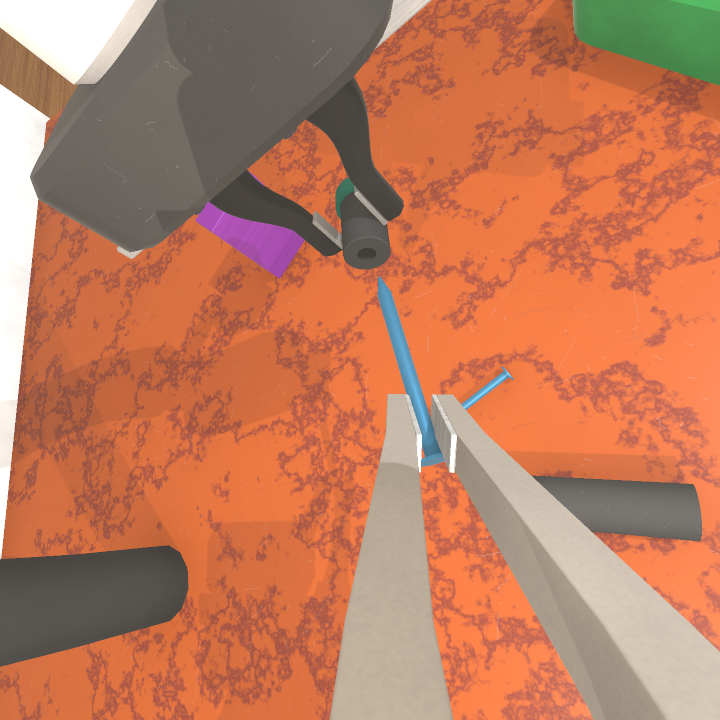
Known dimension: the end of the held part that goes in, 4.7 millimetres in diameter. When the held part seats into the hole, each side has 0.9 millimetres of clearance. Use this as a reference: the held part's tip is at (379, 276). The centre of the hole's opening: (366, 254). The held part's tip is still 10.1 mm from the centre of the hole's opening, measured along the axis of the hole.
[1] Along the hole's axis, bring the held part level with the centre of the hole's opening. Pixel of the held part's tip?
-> (376, 253)

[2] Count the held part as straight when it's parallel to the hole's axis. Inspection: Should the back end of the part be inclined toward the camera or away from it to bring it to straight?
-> The back end should be inclined 6° toward the camera.

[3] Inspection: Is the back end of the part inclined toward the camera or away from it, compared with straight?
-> The back end is inclined 6° away from the camera.

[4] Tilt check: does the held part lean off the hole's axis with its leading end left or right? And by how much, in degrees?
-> left, 9°

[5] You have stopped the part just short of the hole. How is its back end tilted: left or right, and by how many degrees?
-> Right, 9°

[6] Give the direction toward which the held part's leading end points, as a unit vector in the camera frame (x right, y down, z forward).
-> [-0.22, -0.89, 0.39]

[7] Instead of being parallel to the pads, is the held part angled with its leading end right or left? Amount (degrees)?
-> left, 14°

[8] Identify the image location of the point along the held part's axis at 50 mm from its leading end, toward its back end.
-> (422, 418)

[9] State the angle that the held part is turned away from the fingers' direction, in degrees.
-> 53°

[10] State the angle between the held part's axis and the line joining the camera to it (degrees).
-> 57°
